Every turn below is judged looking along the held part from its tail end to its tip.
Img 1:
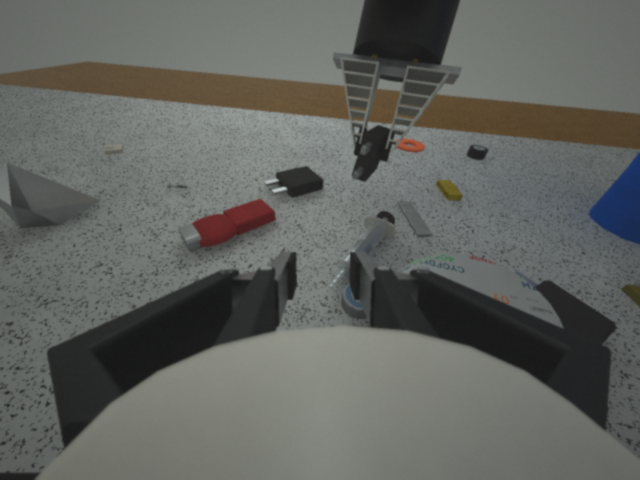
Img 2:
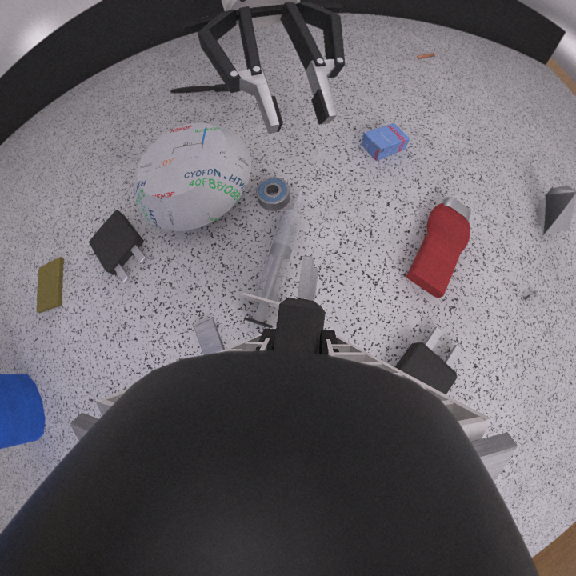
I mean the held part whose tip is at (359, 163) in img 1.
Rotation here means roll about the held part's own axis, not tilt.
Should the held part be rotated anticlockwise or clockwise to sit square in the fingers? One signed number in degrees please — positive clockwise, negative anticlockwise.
7
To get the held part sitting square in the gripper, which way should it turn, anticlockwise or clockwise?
clockwise
